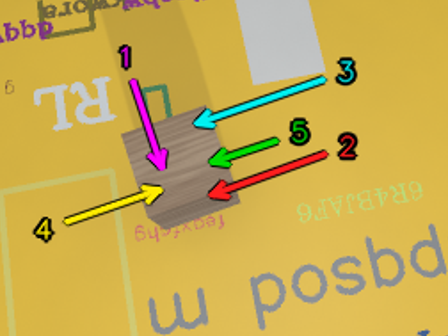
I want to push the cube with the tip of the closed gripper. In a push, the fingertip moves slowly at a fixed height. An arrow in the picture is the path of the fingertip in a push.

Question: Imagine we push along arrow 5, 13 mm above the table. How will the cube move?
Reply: It slides along with almost no turn.
